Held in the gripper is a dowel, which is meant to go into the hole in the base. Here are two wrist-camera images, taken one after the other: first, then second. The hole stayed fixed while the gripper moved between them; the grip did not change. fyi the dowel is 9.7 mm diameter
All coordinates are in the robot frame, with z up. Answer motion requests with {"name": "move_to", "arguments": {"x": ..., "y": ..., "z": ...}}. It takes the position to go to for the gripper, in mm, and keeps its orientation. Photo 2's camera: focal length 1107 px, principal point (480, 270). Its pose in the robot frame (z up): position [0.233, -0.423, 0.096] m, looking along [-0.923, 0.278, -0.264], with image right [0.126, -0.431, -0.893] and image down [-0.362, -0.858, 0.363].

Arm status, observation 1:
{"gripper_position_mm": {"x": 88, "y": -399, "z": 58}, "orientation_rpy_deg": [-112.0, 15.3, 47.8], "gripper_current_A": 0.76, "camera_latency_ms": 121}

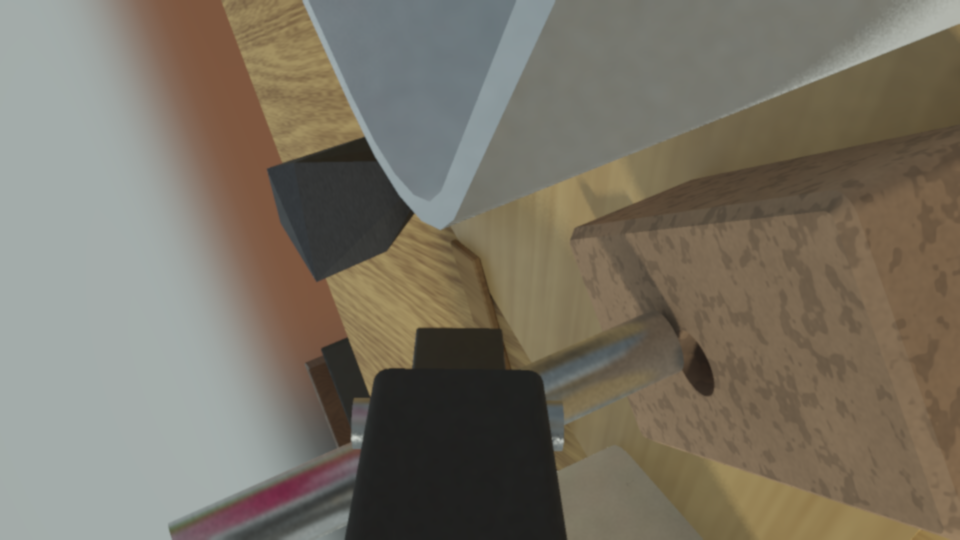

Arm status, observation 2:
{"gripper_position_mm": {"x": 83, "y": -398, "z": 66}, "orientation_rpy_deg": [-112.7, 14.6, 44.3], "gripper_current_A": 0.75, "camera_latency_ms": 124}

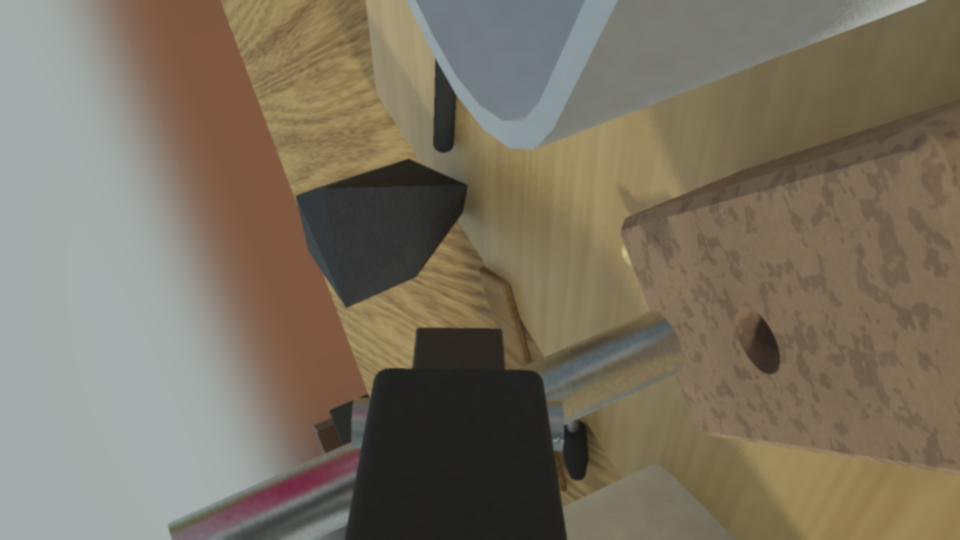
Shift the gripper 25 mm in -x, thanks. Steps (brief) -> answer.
Now at {"x": 83, "y": -398, "z": 66}
Move by {"x": -25, "y": 0, "z": 0}
x: 83 - 25 = 58
y: -398 + 0 = -398
z: 66 + 0 = 66
Final answer: {"name": "move_to", "arguments": {"x": 58, "y": -398, "z": 66}}

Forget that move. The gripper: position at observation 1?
{"x": 88, "y": -399, "z": 58}
